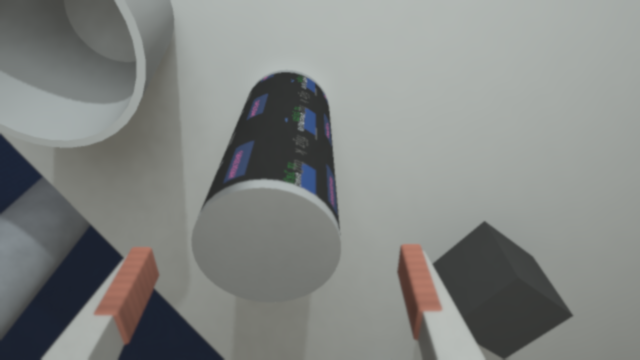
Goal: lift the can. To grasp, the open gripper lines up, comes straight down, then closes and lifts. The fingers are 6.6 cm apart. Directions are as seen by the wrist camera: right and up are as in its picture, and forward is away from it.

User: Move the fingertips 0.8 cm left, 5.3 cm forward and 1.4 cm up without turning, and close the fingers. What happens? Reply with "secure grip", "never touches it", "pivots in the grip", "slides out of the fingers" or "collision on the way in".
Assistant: secure grip
